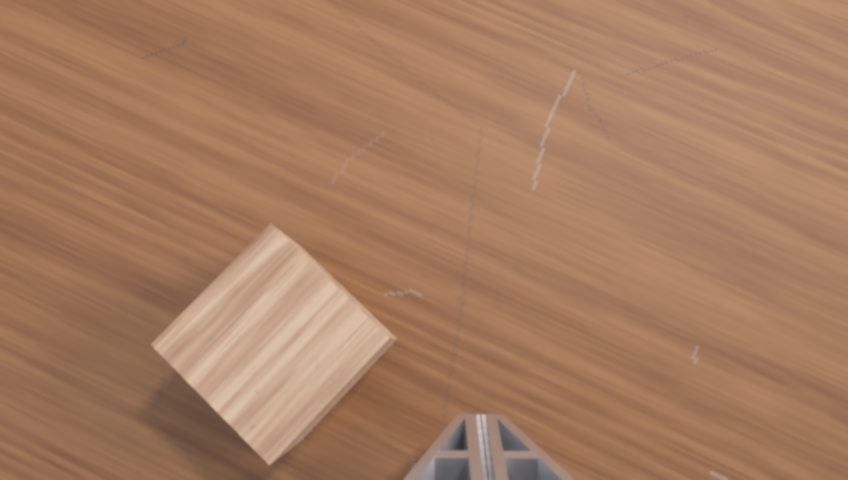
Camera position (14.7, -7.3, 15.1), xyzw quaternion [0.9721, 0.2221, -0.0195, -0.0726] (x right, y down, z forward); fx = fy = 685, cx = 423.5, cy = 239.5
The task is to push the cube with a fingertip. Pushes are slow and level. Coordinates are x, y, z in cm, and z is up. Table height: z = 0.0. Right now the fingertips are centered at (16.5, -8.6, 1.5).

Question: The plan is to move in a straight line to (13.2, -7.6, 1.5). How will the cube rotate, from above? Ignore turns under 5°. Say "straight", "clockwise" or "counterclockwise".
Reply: counterclockwise
